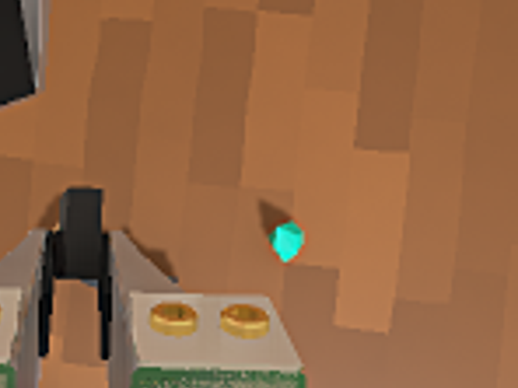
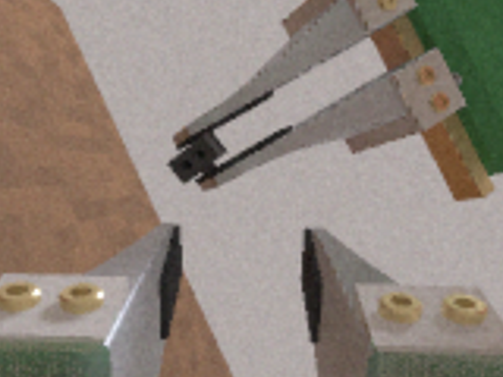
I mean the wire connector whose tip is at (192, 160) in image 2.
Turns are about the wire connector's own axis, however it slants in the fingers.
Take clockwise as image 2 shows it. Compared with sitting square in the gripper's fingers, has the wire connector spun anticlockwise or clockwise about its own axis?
Anticlockwise
